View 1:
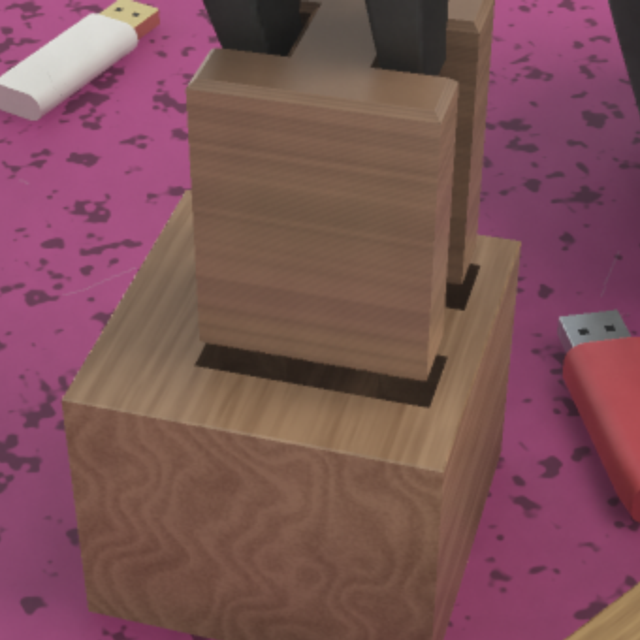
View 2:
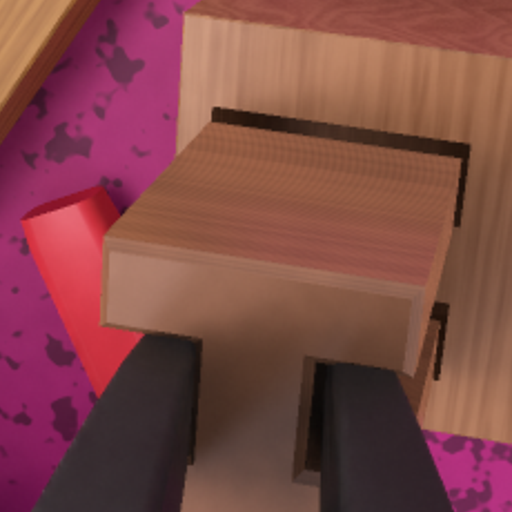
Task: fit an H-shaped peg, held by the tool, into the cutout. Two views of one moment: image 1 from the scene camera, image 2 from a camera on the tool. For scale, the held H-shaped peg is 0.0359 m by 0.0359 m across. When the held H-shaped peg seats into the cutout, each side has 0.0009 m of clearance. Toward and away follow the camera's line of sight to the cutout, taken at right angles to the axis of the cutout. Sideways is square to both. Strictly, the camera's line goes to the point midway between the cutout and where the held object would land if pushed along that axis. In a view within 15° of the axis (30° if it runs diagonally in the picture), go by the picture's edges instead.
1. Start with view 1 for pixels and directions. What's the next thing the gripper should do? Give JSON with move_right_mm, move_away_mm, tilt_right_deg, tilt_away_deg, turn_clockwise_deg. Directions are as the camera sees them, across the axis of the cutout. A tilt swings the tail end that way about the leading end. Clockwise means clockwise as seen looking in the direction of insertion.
{"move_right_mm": 0.0, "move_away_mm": 0.0, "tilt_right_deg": 0, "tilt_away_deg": 0, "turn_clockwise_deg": 0}
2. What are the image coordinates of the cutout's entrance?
[341, 314]
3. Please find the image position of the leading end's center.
[341, 297]
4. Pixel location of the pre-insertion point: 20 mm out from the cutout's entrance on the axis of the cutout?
[343, 210]
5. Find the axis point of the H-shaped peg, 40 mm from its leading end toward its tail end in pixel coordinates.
[344, 76]
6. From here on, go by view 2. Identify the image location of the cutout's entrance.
[328, 246]
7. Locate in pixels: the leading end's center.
[324, 254]
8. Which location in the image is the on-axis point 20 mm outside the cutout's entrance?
[301, 301]
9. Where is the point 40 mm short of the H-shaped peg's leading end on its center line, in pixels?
[261, 383]
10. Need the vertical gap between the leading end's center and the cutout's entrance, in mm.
3.3 mm
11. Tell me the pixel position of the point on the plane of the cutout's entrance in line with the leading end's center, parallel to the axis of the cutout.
[328, 246]
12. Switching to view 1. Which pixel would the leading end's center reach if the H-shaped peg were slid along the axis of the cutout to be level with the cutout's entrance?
[341, 314]
